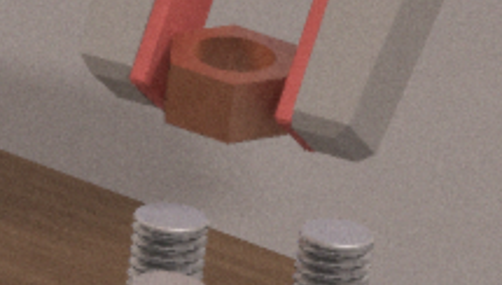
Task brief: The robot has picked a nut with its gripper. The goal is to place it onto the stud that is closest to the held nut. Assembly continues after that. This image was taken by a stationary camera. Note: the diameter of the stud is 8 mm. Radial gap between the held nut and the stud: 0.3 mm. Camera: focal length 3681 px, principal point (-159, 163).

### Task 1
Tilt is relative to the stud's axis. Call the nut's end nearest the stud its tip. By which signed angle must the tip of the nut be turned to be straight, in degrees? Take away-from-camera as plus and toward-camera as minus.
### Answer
-6°
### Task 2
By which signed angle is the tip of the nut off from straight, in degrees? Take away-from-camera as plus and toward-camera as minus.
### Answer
+6°
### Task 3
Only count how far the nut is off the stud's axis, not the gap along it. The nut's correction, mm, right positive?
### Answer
-5 mm
